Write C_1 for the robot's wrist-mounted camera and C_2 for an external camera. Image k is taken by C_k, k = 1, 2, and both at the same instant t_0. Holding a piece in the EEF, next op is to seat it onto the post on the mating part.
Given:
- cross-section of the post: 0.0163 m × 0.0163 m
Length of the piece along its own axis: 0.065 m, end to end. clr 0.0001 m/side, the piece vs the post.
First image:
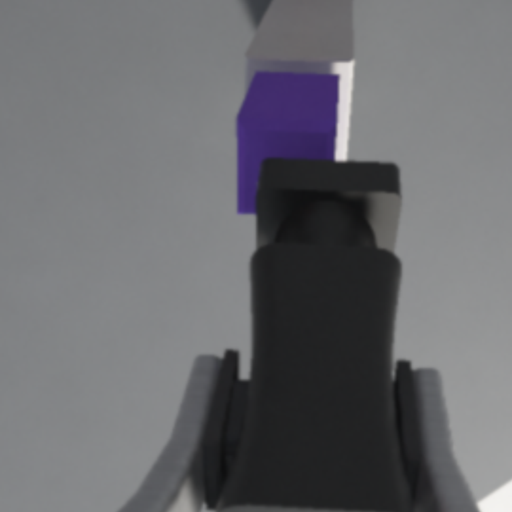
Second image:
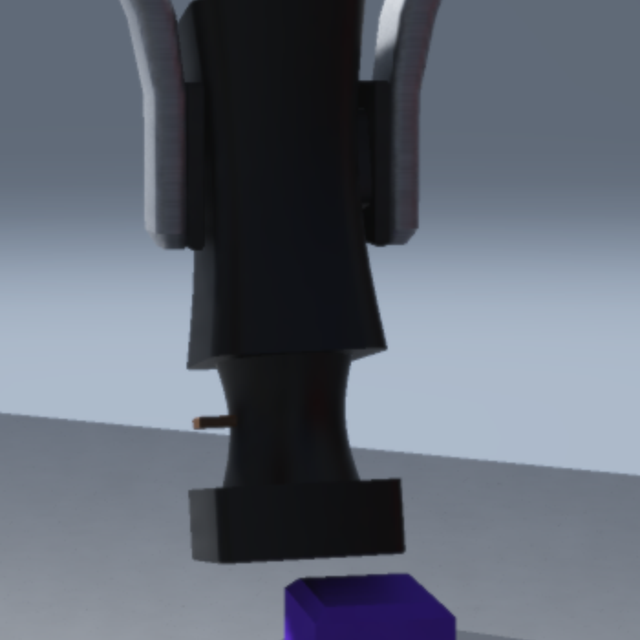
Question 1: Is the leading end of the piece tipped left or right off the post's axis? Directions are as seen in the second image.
right
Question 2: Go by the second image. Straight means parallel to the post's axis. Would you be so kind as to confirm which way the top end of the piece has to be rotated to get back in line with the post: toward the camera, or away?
Toward
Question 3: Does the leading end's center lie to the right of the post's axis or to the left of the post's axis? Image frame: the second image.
left
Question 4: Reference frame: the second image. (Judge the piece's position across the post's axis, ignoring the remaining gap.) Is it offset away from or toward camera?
Away
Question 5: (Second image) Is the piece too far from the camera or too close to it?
Too far from the camera, by 4.5 mm.
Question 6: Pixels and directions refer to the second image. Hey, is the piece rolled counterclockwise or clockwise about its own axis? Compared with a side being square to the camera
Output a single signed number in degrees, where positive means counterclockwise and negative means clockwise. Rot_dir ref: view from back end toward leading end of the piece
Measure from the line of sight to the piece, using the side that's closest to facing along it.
12.0
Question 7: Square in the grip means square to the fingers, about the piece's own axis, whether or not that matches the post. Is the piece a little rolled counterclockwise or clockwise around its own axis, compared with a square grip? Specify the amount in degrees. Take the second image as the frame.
0.1° clockwise
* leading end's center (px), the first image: (326, 218)
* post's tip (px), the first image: (284, 172)
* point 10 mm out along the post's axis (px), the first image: (280, 195)
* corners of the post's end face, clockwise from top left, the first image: (244, 129), (327, 133), (323, 213), (244, 209)
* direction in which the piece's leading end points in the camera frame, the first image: [0.07, -0.76, 0.65]
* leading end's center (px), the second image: (295, 557)
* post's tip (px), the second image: (368, 589)
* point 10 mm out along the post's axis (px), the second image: (368, 505)
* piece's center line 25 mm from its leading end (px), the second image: (283, 348)
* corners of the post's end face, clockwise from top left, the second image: (299, 577), (408, 572), (439, 601), (325, 607)
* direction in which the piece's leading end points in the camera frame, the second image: [0.05, 1.00, -0.08]
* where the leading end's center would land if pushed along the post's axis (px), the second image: (295, 578)
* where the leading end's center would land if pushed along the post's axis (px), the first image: (326, 211)
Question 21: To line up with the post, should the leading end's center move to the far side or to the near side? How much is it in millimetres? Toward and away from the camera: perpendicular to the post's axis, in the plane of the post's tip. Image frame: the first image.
5.8 mm to the near side
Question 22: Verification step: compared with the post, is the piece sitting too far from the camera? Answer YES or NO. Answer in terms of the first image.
YES
